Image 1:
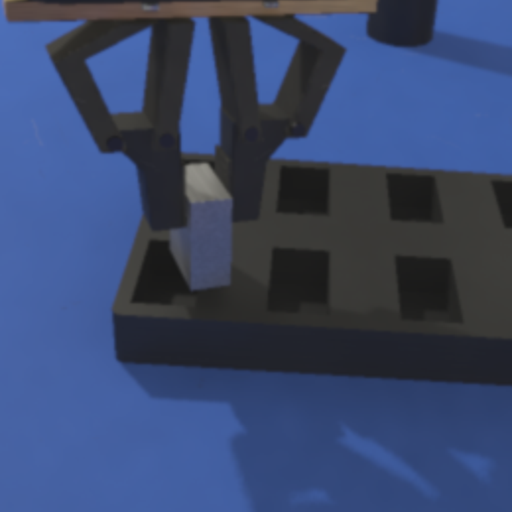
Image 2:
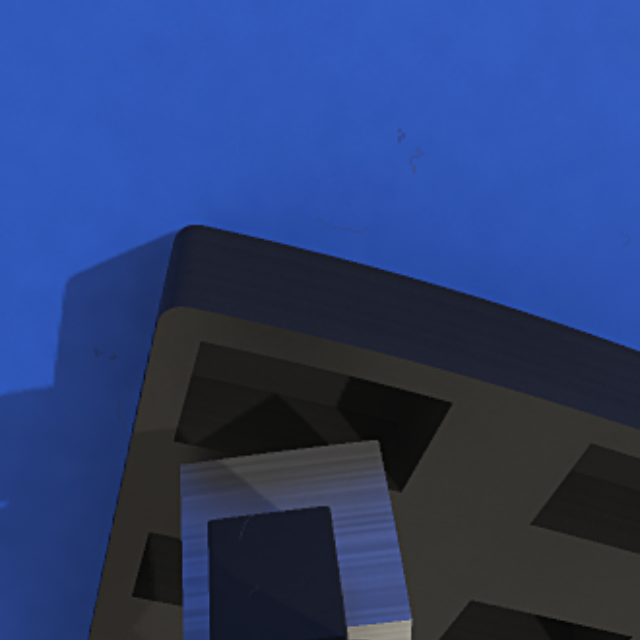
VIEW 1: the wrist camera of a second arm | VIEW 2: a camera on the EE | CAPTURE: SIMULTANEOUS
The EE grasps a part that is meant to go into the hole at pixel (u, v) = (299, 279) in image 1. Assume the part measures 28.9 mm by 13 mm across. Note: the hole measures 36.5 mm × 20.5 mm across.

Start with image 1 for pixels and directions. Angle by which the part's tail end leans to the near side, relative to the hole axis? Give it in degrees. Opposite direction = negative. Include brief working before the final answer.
If it were straight, the part would be seen about 54° from end-on
It's seen about 61° from end-on
Its tail end leans 61 - 54 = 7° to the far side, so its leading end points to the near side
Final answer: -7
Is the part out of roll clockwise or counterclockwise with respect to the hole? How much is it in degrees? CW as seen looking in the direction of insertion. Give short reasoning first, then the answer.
Across its leading end, its midline runs from [180, 269] to [218, 264]
Matched to the hole, that would run from [179, 265] to [218, 267]
So it's rolled about 22° counterclockwise
Final answer: 22° counterclockwise
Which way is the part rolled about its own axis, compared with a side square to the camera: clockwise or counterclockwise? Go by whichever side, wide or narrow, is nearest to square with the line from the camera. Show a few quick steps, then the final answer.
Across its leading end, its midline runs from [180, 269] to [218, 264]
Square to the camera, that would run from [179, 266] to [218, 266]
So it's rolled about 15° counterclockwise
Final answer: counterclockwise
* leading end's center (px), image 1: [199, 266]
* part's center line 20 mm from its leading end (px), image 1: [199, 212]
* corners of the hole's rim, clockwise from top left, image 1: [272, 247], [330, 250], [329, 315], [266, 311]
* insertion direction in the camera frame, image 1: [-0.07, 0.83, 0.55]
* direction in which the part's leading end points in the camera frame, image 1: [-0.06, 0.89, 0.45]
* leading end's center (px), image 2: [283, 480]
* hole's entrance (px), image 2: [238, 585]
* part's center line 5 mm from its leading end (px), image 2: [286, 505]
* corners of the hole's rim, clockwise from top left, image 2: [148, 531], [353, 574], [317, 633], [131, 596]
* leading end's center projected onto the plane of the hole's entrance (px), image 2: [284, 462]
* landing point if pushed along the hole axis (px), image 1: [199, 275]
